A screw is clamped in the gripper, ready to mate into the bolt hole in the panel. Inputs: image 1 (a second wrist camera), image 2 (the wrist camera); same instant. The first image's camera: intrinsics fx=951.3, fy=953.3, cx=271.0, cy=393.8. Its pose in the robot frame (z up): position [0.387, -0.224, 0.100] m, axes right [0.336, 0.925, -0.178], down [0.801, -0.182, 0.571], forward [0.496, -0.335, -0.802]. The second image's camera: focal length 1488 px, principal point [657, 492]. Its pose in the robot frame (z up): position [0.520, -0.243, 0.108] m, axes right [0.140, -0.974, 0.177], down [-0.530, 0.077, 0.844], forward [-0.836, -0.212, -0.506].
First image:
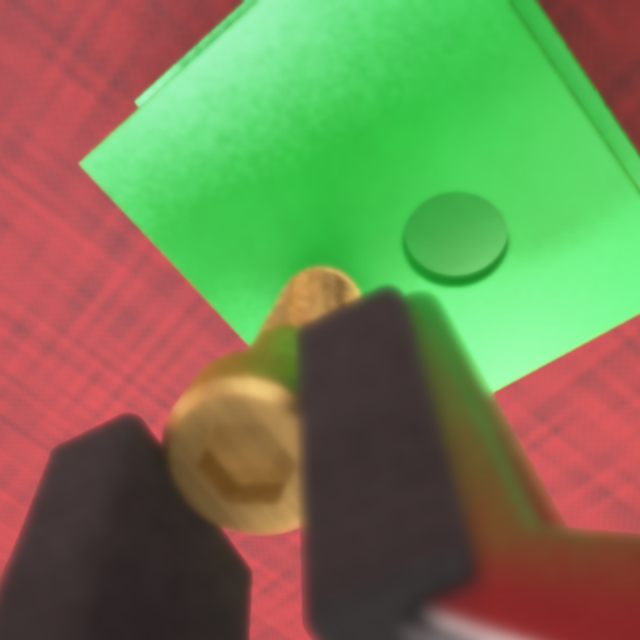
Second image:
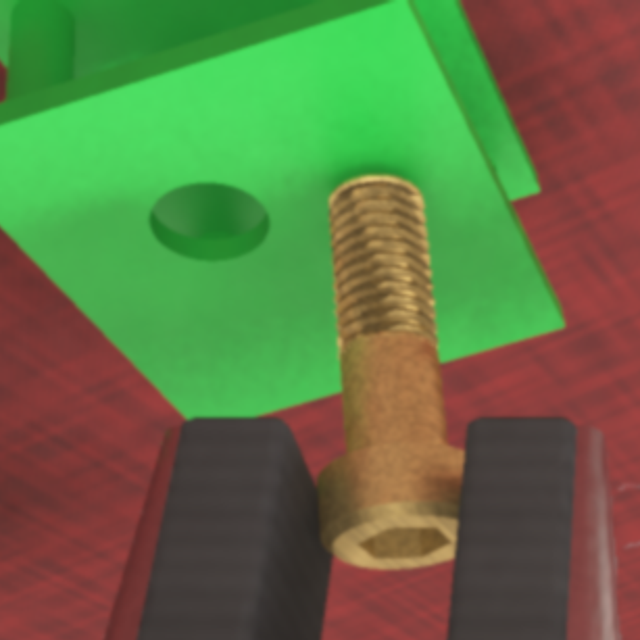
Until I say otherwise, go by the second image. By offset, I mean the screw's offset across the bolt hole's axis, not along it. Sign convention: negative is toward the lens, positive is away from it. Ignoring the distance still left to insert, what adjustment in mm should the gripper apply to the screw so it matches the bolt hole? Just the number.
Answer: 3

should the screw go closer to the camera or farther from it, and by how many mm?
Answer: farther from the camera, 3 mm

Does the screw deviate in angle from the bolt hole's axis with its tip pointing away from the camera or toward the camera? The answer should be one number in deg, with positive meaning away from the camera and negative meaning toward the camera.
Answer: -9

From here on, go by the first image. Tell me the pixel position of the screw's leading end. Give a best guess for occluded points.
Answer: [322, 303]

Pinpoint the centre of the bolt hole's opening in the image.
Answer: [455, 241]

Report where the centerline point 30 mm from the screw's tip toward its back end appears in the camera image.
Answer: [247, 460]

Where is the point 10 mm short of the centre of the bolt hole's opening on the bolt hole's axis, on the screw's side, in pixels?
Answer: [452, 295]

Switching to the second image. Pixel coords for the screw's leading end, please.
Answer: [375, 199]

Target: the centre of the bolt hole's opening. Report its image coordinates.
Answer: [210, 223]

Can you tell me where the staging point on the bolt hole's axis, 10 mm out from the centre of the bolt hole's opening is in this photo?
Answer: [213, 317]

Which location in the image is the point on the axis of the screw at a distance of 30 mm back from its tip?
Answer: [404, 535]

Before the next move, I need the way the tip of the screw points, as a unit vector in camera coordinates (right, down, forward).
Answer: [-0.14, -0.92, 0.37]

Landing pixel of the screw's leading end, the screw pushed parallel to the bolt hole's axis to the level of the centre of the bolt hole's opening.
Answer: [375, 193]

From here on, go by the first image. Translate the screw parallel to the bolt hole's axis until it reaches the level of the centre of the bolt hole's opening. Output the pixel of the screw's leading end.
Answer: [323, 300]

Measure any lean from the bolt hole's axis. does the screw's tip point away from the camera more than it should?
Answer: yes

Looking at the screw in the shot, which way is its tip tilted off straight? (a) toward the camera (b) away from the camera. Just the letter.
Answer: b
